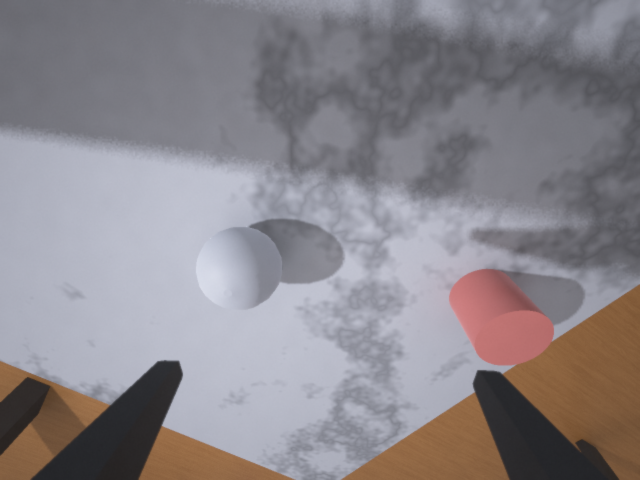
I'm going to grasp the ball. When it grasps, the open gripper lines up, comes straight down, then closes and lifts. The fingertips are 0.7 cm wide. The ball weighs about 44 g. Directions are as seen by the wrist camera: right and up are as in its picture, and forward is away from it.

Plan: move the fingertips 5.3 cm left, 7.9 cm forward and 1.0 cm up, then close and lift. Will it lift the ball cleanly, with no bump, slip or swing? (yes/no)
no

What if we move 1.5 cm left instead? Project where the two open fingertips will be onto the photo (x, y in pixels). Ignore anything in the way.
[131, 367] and [423, 376]

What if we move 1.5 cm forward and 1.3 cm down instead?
[202, 387] and [451, 395]

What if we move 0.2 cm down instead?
[181, 375] and [474, 384]

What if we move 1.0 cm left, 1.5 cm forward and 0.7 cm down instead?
[173, 369] and [421, 377]
